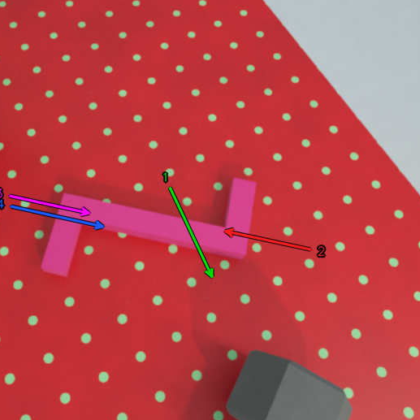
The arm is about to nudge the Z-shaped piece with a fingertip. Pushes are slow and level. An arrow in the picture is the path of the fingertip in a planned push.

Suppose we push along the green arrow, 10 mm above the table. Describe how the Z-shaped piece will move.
It slides, and turns clockwise by about 25° (seen from above).
